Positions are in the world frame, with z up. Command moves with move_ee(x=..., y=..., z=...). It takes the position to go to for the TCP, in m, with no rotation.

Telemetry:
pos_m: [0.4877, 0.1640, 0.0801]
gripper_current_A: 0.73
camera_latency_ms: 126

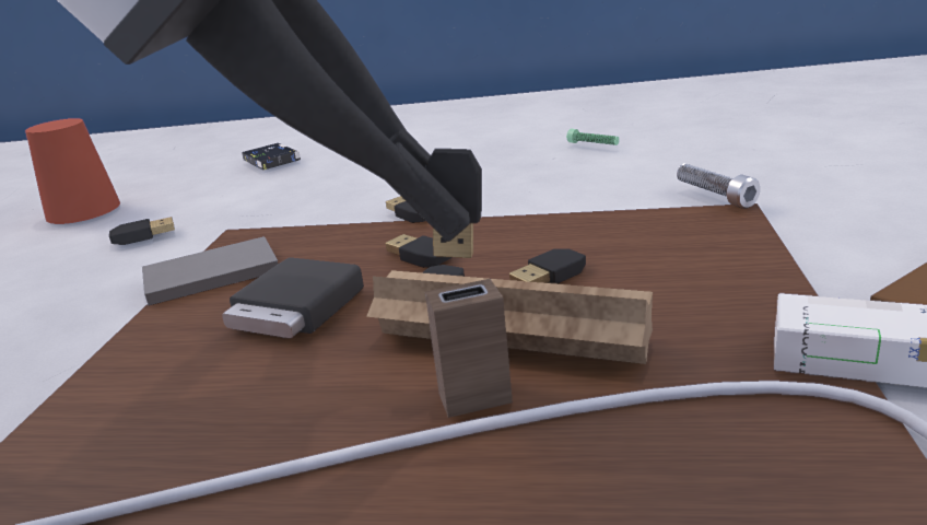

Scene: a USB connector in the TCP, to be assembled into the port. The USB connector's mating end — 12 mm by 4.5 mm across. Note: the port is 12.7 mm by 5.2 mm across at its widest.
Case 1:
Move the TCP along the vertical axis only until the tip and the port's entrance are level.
move_ee(x=0.4877, y=0.1640, z=0.0717)

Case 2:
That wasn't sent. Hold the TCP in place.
move_ee(x=0.4877, y=0.1640, z=0.0801)
